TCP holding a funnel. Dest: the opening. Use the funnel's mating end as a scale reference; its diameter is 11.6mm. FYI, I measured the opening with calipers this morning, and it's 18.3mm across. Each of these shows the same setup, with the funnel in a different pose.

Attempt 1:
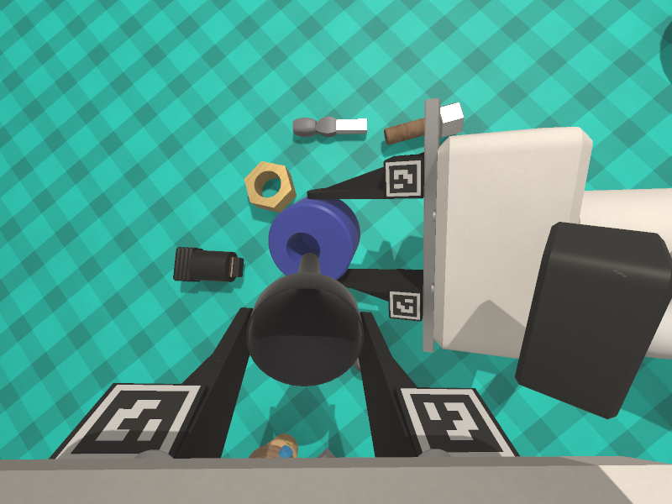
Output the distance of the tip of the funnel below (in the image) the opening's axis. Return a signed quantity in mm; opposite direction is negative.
5.3

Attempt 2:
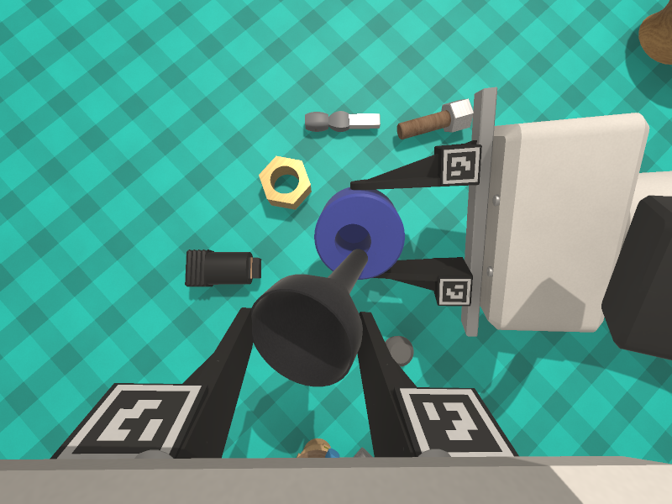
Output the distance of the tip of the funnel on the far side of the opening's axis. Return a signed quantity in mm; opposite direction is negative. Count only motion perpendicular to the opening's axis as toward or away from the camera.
7.2
